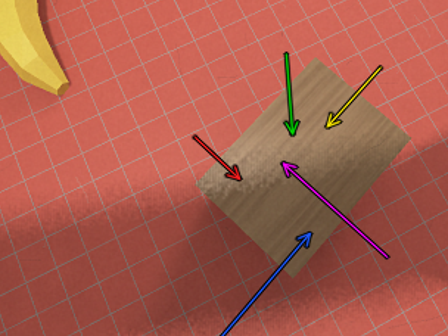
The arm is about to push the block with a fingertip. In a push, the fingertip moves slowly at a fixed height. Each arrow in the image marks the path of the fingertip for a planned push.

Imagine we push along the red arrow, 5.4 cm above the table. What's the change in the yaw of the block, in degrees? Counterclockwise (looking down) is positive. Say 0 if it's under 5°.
19
